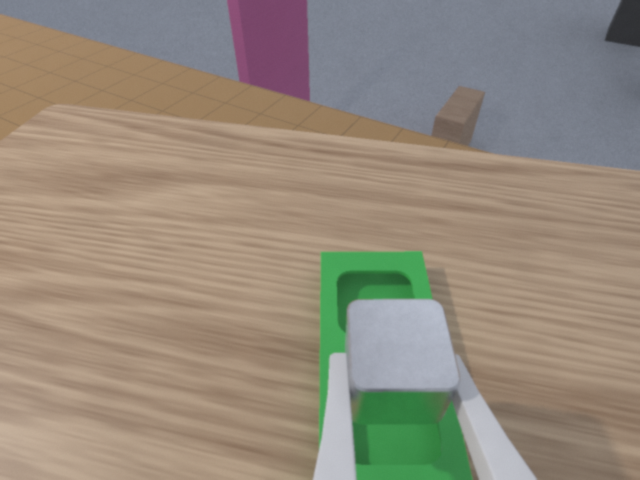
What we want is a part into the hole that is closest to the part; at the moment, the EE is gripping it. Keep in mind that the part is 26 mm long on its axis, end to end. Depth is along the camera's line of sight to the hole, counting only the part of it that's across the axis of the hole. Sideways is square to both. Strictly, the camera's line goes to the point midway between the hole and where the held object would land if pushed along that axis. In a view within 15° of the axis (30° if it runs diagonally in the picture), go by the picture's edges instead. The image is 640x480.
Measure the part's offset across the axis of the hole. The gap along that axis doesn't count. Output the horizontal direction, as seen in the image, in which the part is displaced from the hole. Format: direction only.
left
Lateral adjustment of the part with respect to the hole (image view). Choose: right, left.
Right
